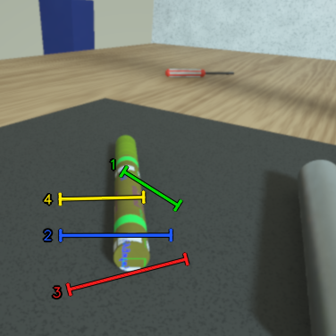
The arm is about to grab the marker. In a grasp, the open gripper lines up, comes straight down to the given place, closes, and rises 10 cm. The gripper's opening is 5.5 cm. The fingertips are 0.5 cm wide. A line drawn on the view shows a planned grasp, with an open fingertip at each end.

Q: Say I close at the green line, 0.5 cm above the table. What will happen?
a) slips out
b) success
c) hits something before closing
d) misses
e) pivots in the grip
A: c
